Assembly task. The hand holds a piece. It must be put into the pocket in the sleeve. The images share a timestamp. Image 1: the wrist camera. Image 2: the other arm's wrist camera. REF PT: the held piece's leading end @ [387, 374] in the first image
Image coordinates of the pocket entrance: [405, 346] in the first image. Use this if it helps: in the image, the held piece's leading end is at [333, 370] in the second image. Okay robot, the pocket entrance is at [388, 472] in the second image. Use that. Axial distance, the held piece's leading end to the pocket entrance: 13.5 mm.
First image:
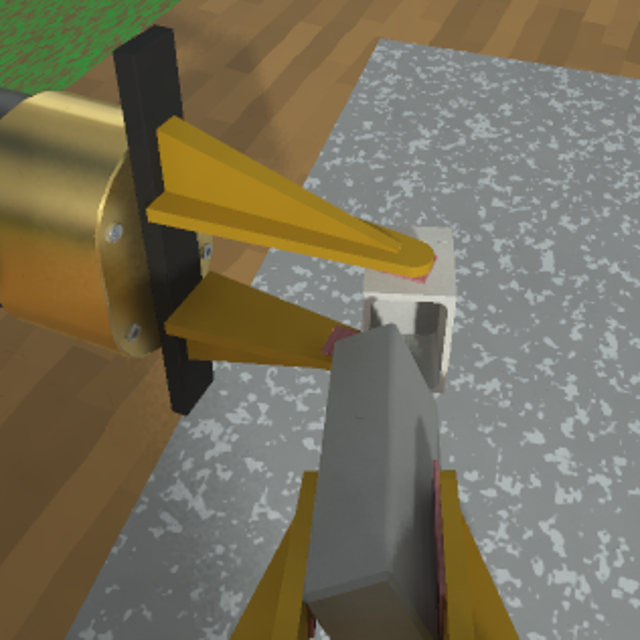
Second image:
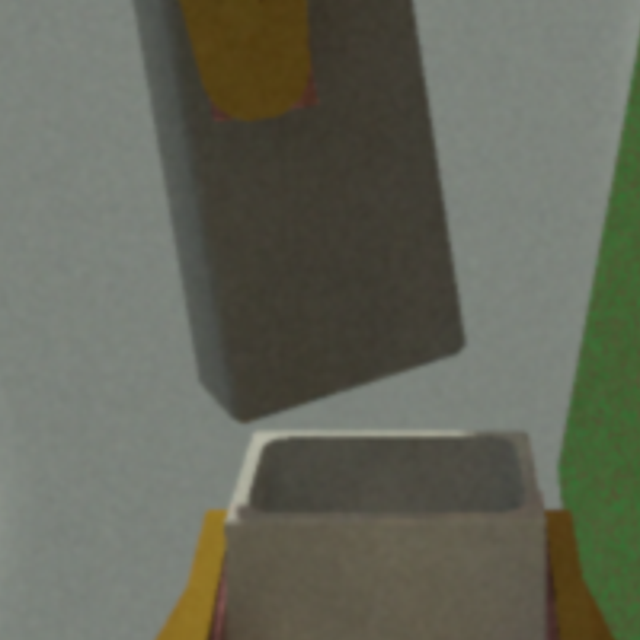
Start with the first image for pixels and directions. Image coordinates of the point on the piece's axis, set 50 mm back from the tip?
[381, 581]

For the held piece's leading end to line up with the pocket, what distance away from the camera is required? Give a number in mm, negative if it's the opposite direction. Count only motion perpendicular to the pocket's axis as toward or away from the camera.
+5.8

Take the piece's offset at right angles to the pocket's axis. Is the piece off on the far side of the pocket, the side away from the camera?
No

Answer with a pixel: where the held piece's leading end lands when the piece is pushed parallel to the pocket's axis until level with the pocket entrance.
[388, 328]

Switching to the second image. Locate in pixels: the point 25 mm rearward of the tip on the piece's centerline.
[296, 144]

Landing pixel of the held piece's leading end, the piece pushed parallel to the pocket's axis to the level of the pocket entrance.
[334, 490]

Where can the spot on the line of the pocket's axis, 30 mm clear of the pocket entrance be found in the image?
[387, 210]

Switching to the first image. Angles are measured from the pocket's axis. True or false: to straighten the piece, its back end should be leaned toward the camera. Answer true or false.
false

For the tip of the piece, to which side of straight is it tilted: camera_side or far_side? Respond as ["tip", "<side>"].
["tip", "far_side"]

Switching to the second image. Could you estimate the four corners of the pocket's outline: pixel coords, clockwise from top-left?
[265, 436], [515, 436], [528, 512], [243, 512]

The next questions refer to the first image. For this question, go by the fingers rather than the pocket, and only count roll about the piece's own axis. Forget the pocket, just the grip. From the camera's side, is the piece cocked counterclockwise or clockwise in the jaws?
counterclockwise

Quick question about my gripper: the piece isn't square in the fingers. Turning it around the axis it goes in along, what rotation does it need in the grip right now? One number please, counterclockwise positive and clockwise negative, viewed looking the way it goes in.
-22°

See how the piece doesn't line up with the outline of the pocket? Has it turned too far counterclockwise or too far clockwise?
counterclockwise

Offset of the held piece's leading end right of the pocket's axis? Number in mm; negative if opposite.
-4.1

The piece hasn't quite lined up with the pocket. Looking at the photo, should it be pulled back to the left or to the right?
It should be pulled back to the right.

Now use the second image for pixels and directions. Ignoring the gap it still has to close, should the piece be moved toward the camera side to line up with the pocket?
No

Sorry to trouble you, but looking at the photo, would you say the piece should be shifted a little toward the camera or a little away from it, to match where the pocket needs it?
away
